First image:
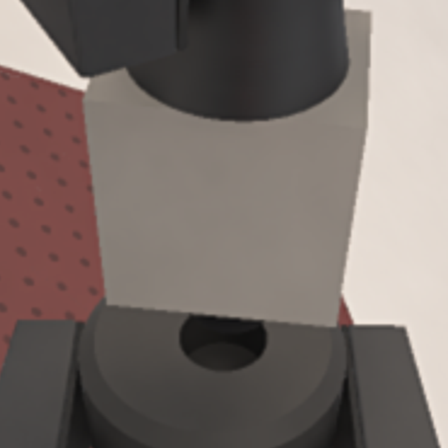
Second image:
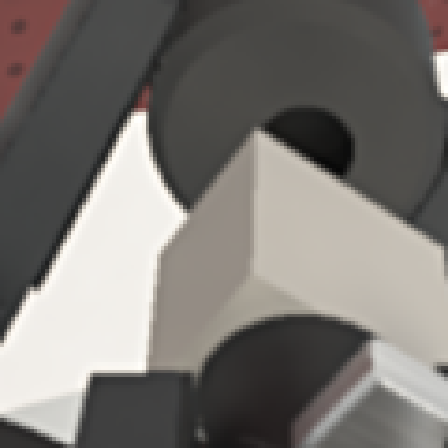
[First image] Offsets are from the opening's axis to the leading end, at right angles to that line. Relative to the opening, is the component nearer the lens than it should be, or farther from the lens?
Nearer
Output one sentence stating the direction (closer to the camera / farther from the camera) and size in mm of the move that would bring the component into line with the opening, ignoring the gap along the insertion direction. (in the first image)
Move it 2.2 mm farther from the camera.
